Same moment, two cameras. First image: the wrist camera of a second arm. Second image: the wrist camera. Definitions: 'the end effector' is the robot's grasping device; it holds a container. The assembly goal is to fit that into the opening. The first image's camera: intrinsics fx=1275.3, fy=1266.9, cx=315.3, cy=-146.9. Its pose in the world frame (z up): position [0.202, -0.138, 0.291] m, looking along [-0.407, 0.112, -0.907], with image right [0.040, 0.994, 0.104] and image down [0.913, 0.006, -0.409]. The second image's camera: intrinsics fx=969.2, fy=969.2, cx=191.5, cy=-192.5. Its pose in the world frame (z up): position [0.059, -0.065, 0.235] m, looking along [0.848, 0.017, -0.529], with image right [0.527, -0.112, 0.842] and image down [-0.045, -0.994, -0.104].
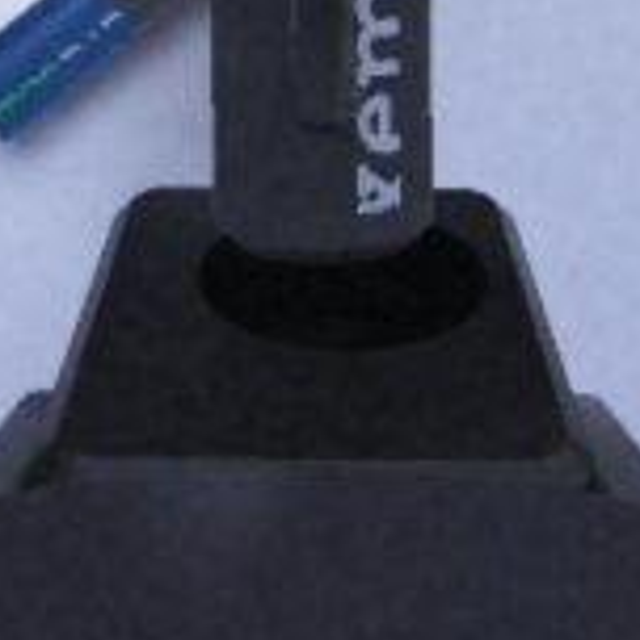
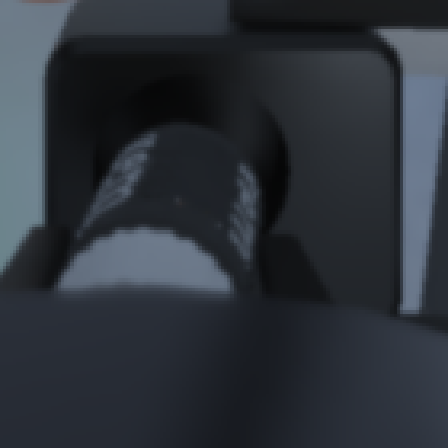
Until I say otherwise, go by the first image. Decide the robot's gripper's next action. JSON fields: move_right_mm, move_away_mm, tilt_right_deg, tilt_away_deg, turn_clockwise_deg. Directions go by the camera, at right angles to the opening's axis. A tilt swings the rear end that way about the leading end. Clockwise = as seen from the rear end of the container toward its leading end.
{"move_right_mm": 2.1, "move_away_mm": -1.2, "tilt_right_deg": 1, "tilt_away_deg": -9, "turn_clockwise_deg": 0}
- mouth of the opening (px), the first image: [342, 270]
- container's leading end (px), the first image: [323, 232]
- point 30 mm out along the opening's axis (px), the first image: [345, 5]
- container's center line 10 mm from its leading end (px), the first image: [322, 141]
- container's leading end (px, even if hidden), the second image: [184, 195]
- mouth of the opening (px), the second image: [191, 172]
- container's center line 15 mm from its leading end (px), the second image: [171, 240]
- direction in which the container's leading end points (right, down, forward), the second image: [0.12, -0.02, 0.99]
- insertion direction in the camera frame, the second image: [-0.03, 0.00, 1.00]
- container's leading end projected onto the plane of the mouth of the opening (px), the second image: [184, 185]
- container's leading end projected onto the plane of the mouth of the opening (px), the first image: [323, 265]
